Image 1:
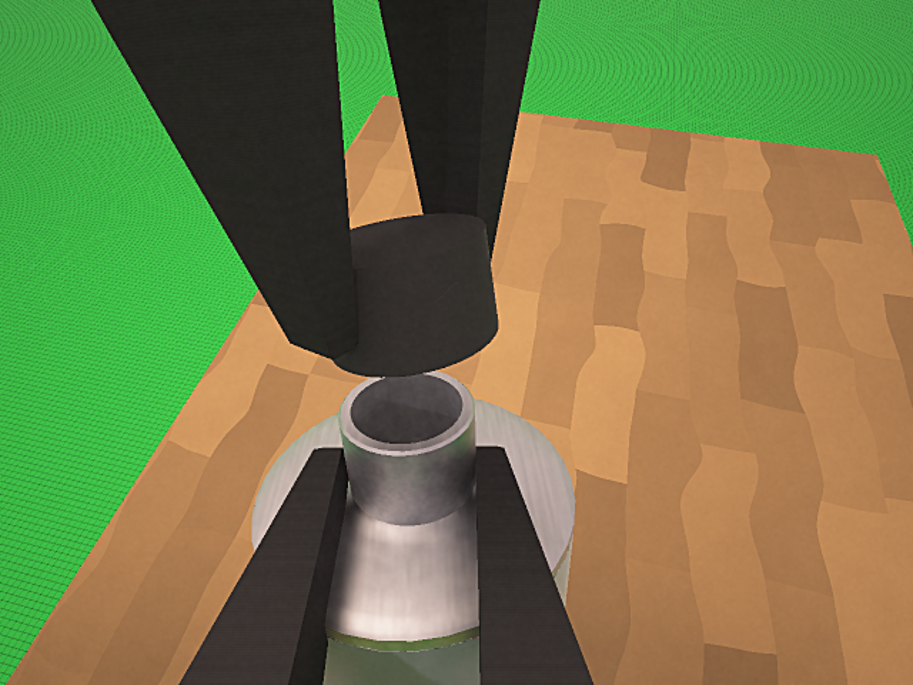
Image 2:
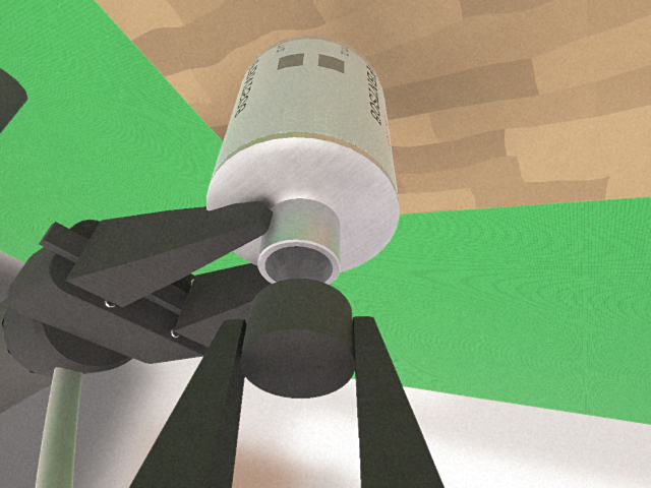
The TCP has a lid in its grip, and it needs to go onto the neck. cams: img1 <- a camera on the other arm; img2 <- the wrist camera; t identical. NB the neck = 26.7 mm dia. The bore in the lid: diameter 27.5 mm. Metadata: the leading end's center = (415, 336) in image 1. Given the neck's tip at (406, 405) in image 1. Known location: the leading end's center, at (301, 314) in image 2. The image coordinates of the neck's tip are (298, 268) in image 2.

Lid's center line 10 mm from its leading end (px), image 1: (404, 284)
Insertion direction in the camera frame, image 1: [0.03, 0.85, 0.53]
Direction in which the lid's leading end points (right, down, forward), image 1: [0.15, 0.90, 0.42]
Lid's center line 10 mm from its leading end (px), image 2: (299, 341)
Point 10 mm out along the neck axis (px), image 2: (296, 294)
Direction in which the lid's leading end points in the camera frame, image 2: [0.01, -0.62, 0.78]
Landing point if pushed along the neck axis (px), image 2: (304, 272)
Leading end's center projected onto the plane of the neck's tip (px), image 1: (420, 405)
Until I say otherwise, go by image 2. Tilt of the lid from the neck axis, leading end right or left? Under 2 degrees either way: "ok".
ok
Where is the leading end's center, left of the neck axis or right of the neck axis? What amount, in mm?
1.9 mm right
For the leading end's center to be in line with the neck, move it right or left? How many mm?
1.9 mm left
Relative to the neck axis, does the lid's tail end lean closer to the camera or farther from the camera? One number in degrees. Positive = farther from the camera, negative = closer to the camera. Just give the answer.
-10
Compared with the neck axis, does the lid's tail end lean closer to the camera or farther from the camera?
Closer
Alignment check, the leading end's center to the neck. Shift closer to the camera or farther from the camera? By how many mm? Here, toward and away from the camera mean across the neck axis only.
2.0 mm closer
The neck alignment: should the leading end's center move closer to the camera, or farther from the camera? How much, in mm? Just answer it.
2.0 mm closer
